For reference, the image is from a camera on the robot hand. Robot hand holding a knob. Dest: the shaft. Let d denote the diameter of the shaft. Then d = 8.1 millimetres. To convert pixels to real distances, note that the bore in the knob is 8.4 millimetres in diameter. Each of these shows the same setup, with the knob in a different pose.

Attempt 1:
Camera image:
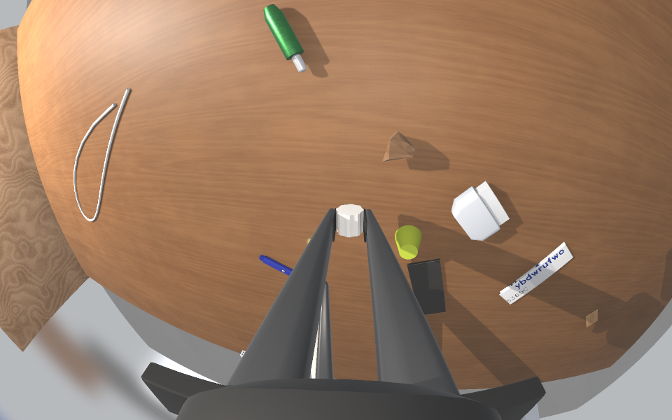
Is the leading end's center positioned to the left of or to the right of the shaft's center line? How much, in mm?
Right, 21.4 mm
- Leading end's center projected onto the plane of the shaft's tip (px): [350, 232]
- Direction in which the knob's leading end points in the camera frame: [0.04, 0.91, 0.41]
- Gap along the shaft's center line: 0.7 mm

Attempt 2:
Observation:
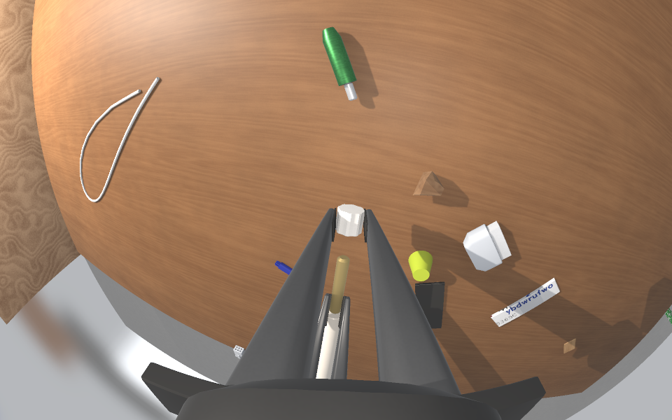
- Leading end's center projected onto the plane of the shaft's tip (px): [343, 257]
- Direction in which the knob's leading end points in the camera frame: [-0.13, 0.93, 0.35]
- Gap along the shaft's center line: 18.4 mm

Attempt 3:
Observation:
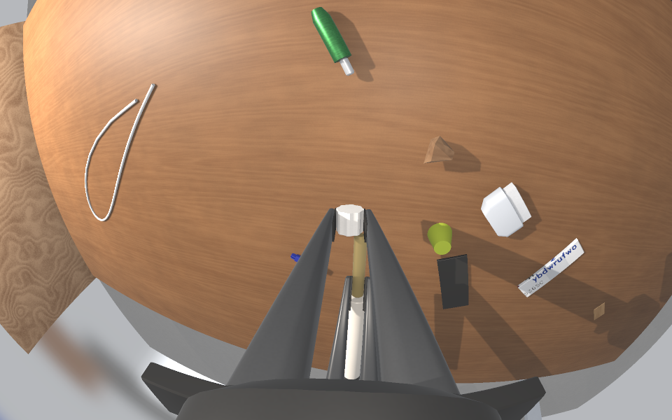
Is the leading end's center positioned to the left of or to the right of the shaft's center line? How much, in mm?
Left, 6.8 mm
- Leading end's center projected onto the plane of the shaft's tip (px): [349, 234]
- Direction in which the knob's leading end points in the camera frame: [0.00, 0.94, 0.33]
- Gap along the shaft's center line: 2.2 mm

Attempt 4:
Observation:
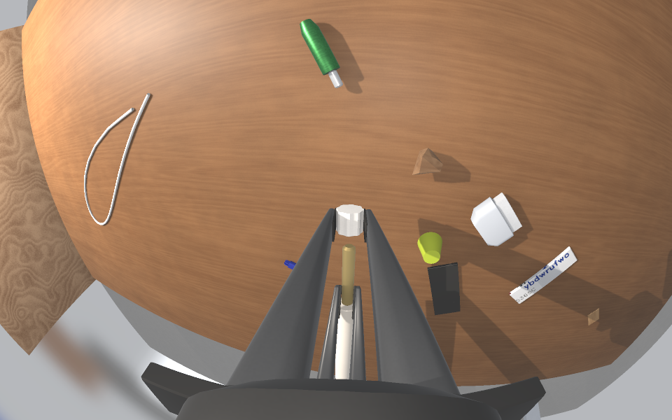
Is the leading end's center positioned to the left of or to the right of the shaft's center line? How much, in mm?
0.0 mm
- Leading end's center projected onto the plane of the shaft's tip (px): [349, 245]
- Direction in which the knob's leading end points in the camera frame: [0.00, 0.94, 0.35]
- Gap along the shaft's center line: 10.0 mm

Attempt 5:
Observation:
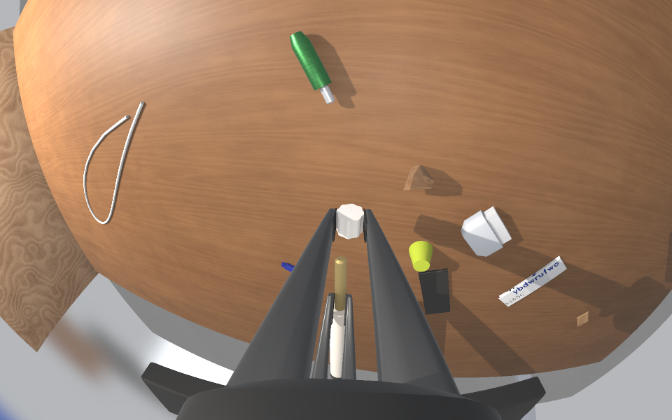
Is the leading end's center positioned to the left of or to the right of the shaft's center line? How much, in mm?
Right, 4.9 mm
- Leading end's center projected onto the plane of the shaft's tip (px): [348, 258]
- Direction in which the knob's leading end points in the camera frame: [-0.01, 0.79, 0.62]
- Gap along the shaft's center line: 20.8 mm

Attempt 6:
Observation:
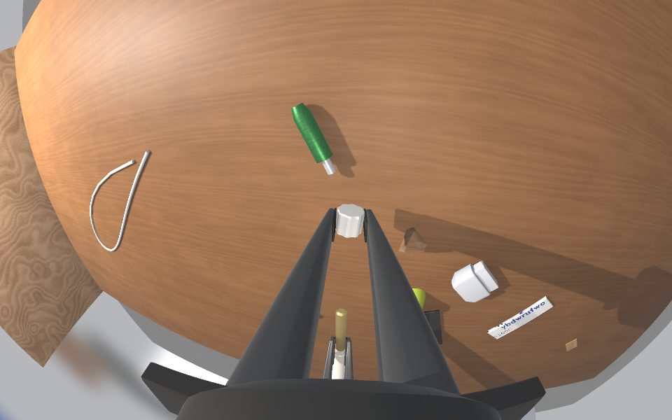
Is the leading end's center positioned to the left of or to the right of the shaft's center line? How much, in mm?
Right, 3.1 mm
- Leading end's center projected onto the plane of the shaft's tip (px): [345, 308]
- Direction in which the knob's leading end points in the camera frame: [-0.11, 0.88, 0.47]
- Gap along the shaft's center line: 64.5 mm

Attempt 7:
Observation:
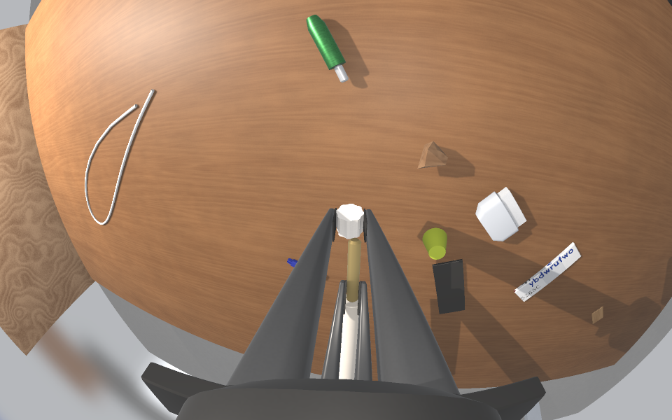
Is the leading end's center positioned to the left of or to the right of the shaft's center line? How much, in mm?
Left, 3.2 mm
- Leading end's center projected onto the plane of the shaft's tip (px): [349, 237]
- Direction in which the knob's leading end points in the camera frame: [0.03, 0.77, 0.63]
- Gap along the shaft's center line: 5.1 mm
